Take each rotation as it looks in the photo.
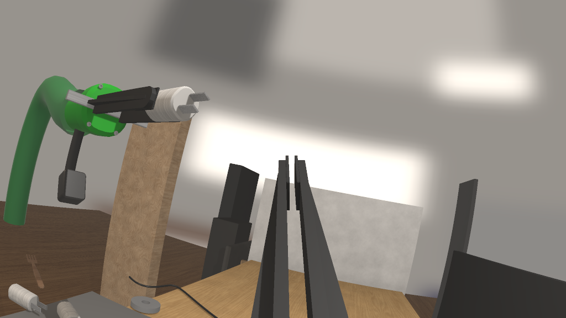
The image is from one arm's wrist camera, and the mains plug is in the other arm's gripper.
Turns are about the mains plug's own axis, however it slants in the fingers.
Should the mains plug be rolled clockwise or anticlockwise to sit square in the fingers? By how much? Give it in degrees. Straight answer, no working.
30° anticlockwise
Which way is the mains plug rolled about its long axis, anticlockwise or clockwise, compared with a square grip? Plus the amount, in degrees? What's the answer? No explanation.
30° clockwise
